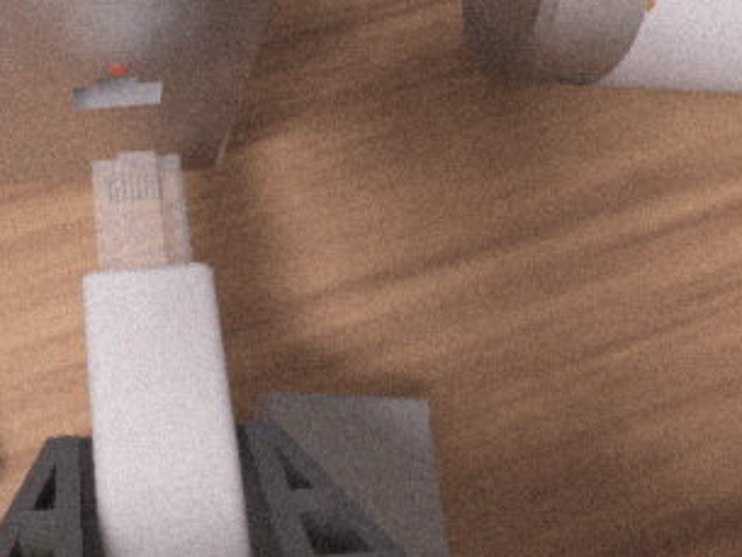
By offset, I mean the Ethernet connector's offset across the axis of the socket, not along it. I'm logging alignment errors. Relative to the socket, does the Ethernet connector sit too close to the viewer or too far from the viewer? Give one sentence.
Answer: It sits too far from the viewer.

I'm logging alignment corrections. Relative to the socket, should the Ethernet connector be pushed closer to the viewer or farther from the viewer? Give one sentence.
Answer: It should be pushed closer to the viewer.

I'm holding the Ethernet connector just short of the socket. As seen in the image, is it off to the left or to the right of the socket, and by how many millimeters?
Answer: To the right, 1.3 mm

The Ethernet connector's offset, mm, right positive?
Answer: 1.3 mm
